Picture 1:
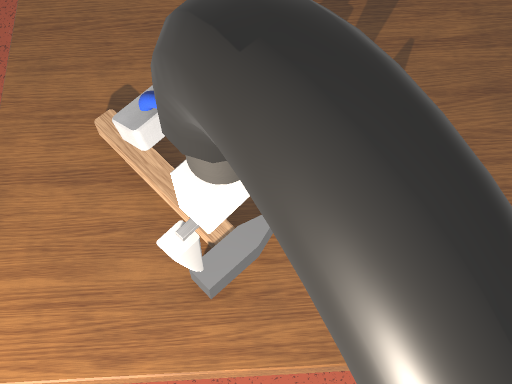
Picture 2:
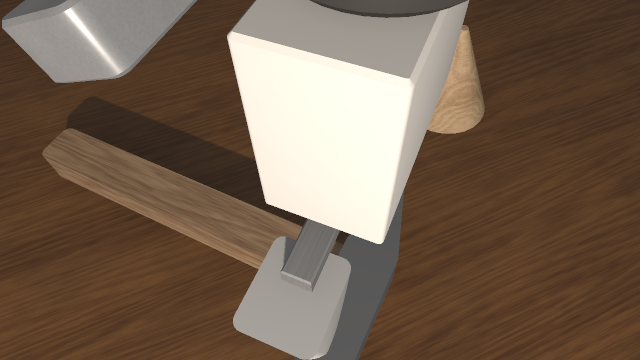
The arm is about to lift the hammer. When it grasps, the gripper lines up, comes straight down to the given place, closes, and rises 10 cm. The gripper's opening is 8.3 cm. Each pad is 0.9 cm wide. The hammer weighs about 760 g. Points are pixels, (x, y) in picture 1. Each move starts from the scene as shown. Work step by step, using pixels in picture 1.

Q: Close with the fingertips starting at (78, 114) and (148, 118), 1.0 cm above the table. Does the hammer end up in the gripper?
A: Way in: clear.
The fingers overlap it by 1.3 cm from their tips.
They meet a corner or a slope.
That's too steep for friction to hold.
Answer: No

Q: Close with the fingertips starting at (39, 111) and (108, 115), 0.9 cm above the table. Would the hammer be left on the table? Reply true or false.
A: Way in: a finger hits the hammer at (107, 111).
Answer: true
